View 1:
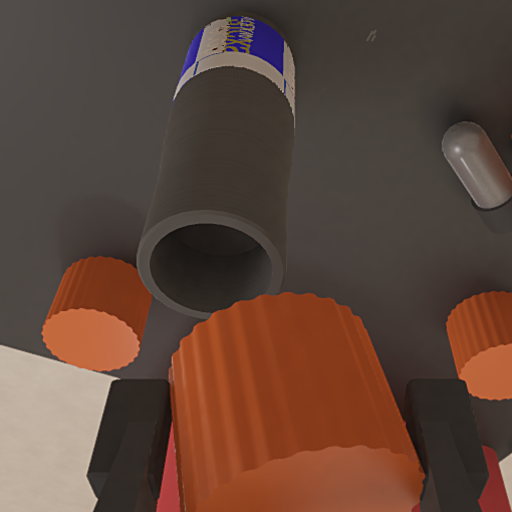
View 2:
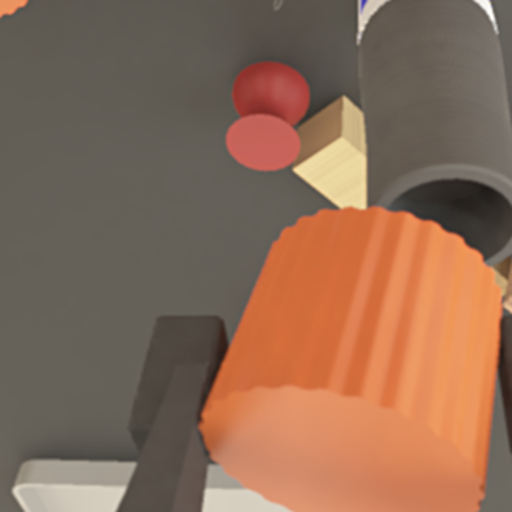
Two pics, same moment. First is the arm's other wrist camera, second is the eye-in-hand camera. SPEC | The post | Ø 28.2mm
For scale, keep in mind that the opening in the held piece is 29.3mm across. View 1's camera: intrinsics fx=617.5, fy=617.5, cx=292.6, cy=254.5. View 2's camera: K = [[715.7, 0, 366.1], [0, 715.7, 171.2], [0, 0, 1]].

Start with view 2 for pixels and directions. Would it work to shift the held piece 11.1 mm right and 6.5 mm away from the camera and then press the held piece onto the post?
No. Swing the held piece's tail end 12.2° right, pivoting on its leading end. Then make that move, and slide it straight on.
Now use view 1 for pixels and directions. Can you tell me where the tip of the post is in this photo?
[211, 271]
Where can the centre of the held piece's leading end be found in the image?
[271, 364]
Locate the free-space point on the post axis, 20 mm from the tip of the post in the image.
[199, 354]
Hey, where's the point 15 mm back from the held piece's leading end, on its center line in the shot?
[289, 440]
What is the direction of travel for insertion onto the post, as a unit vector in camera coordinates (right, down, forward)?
[0.00, -0.66, 0.75]
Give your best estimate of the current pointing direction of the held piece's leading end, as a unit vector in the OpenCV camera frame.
[-0.21, -0.65, 0.73]
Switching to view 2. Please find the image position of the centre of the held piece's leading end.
[382, 291]
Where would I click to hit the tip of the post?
[448, 227]
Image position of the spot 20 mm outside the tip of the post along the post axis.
[459, 325]
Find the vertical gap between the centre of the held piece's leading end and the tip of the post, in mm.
17.8
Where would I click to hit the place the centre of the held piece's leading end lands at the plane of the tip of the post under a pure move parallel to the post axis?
[380, 205]
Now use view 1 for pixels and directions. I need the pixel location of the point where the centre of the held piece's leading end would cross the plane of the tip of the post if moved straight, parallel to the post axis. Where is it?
[273, 291]
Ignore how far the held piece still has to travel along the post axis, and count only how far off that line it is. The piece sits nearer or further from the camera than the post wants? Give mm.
Further, 4.1 mm.
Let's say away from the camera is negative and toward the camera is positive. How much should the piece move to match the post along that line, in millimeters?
+4.1 mm
